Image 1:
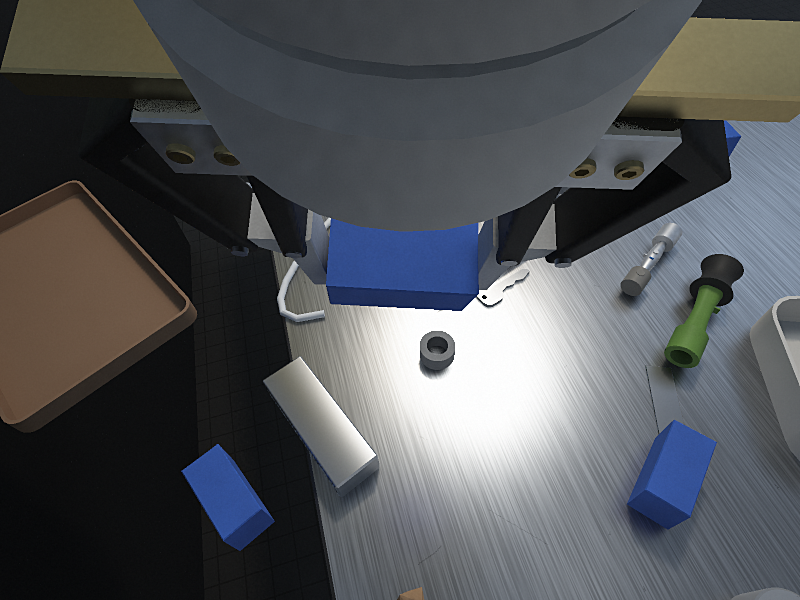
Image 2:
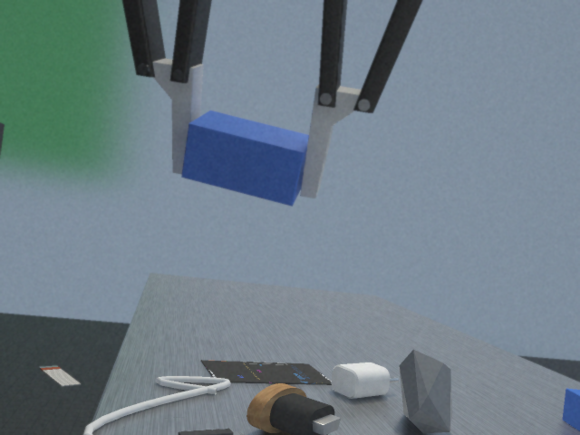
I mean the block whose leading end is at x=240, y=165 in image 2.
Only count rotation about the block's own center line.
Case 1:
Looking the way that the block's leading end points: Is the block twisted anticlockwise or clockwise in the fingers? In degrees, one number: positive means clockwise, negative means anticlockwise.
-5
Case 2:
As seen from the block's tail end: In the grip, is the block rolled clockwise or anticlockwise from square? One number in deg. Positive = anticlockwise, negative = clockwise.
5
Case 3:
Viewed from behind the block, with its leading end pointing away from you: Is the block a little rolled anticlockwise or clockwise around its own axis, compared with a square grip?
Anticlockwise
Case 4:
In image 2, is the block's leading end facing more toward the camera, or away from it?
Toward
